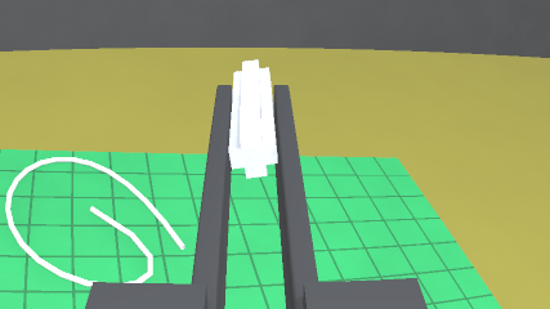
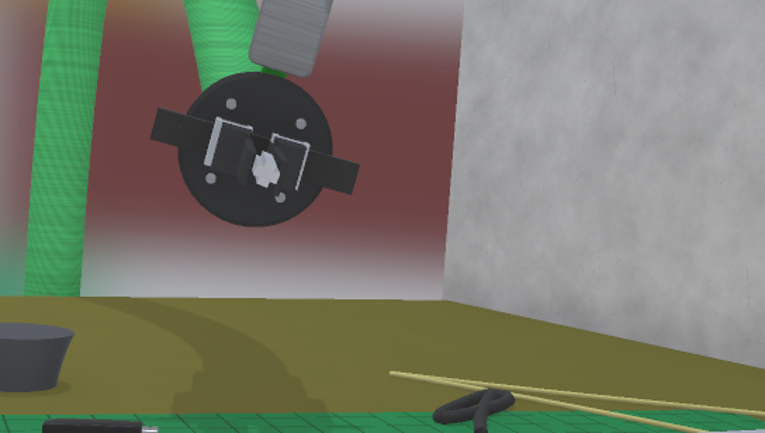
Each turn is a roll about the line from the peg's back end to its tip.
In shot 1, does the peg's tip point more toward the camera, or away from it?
Away
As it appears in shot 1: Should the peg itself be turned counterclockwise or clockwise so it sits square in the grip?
Clockwise
